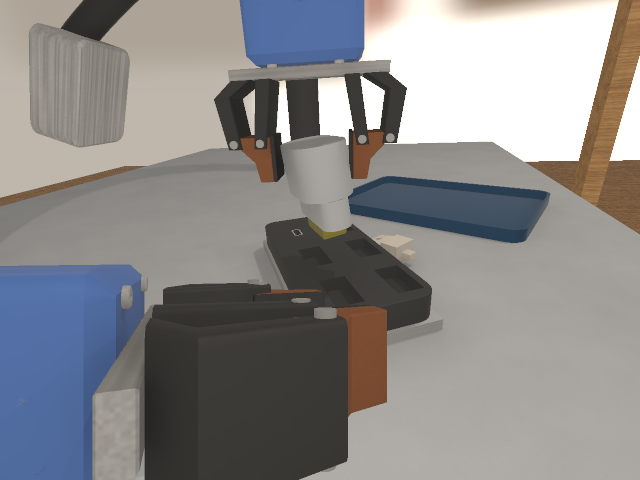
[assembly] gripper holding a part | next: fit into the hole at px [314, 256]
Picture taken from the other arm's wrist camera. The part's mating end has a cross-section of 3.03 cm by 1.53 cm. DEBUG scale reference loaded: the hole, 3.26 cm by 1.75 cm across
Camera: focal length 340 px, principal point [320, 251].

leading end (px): [327, 229]
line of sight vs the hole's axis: 65°
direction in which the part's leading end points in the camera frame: [0.18, 0.89, 0.41]
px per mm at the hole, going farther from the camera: 0.6
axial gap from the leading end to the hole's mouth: 27.2 mm
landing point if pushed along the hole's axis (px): [329, 266]

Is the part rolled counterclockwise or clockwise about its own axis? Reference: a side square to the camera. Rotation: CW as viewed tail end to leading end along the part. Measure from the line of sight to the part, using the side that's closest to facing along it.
counterclockwise

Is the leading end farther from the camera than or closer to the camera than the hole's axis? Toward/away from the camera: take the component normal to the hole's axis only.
closer

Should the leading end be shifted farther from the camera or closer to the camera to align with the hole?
farther

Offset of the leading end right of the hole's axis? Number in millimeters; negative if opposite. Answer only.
9.7

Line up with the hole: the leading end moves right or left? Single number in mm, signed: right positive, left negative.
-9.7

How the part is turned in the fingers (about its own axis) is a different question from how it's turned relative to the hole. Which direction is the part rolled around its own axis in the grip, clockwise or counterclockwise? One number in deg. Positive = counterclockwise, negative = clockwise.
24

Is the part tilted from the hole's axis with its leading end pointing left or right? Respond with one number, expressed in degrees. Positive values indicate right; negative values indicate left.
7

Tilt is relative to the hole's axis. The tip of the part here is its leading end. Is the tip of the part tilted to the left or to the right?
The tip is tilted to the right.
